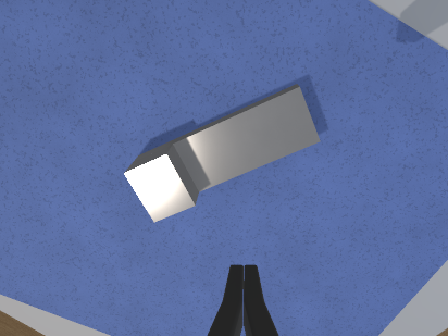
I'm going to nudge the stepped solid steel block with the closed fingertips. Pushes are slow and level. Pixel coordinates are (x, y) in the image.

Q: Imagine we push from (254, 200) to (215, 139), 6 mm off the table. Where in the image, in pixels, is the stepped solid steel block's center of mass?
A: (208, 158)

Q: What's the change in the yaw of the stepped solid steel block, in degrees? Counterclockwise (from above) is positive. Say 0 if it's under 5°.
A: 29
